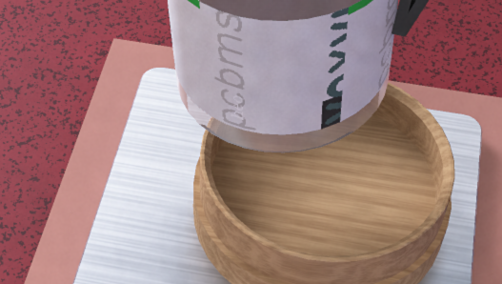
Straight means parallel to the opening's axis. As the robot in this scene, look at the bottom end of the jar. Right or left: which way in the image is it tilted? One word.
right

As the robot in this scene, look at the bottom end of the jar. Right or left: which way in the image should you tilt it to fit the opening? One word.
left

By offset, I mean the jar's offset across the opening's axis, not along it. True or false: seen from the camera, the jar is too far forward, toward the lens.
False

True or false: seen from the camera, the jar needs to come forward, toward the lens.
True

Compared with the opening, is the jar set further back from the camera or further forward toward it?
Further back

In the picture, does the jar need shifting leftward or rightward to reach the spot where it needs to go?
It needs shifting rightward.

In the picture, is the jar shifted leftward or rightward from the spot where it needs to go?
It's shifted leftward.

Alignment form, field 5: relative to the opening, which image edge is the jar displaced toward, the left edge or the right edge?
Left edge
